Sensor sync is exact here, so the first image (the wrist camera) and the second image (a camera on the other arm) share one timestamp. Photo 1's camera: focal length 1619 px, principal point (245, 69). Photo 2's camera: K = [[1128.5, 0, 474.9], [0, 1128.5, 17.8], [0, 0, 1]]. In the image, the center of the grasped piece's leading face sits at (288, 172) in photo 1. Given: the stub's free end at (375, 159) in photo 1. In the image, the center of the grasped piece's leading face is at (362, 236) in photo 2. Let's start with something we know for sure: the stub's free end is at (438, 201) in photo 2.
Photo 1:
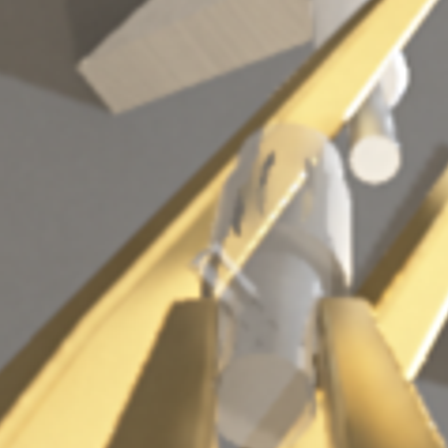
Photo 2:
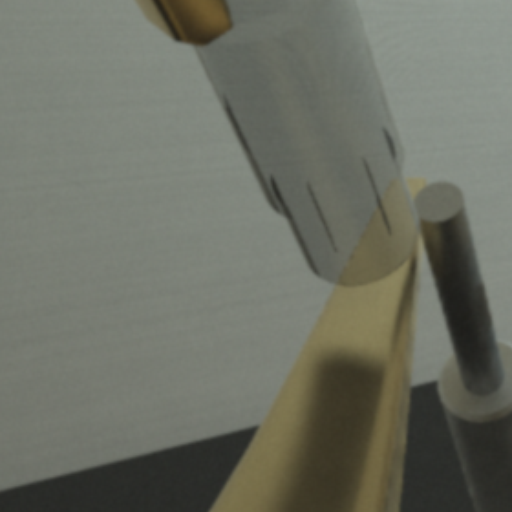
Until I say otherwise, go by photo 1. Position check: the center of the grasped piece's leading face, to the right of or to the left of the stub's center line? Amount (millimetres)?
left, 9.6 mm
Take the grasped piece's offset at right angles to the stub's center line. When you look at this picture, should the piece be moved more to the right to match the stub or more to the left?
right
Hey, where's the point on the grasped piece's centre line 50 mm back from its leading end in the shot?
(265, 381)
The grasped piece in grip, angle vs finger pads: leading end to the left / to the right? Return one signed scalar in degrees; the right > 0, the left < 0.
3.5
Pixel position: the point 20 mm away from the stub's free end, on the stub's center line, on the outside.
(386, 223)
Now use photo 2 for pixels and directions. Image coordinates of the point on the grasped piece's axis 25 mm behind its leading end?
(289, 55)
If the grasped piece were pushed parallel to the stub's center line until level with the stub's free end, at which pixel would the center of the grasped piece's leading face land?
(370, 261)
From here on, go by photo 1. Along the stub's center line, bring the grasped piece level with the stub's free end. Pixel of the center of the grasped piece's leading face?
(288, 161)
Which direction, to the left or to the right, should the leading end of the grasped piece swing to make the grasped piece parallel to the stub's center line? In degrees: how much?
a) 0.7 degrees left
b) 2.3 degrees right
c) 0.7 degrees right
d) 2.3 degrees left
d
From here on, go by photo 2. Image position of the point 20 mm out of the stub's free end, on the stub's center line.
(402, 61)
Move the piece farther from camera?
Yes
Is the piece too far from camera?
No
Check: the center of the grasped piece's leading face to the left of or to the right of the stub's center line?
left
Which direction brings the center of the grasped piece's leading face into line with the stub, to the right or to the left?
right
